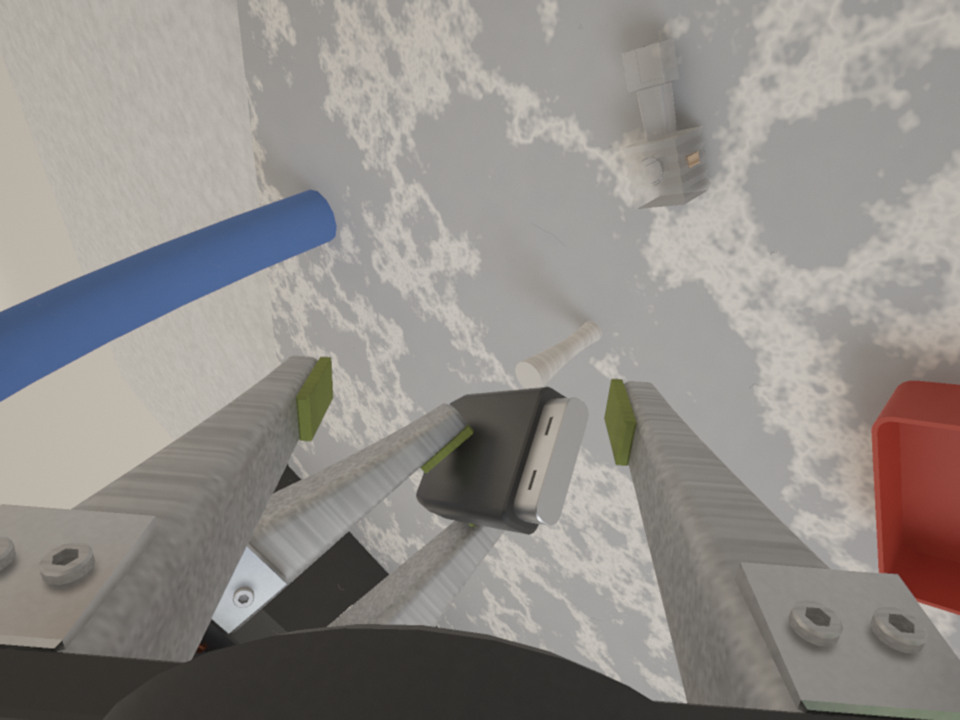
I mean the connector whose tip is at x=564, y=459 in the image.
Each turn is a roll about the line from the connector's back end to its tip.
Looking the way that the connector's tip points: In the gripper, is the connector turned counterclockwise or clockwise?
Clockwise
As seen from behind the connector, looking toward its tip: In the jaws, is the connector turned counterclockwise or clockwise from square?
Clockwise
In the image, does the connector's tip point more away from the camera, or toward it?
Toward
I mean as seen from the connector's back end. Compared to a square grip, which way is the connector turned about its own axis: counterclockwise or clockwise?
Clockwise
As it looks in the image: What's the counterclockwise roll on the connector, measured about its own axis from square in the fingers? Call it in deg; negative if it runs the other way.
+22
